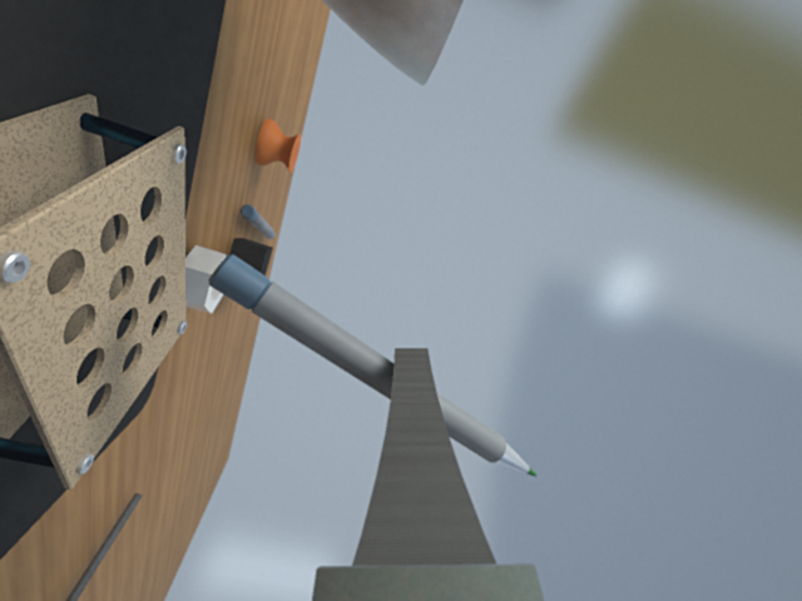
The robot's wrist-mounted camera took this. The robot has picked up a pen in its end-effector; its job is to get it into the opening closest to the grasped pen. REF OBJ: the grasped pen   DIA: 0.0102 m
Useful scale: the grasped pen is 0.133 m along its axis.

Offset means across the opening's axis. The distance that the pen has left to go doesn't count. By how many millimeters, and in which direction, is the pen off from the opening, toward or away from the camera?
3.7 mm away from the camera
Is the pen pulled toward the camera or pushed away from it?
pushed
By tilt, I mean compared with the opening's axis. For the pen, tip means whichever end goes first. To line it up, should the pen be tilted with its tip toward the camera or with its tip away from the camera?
Tilt it 11° with its tip away from the camera.
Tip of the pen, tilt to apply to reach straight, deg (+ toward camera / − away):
-11°
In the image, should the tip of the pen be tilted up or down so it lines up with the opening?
down
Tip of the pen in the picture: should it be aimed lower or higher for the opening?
lower
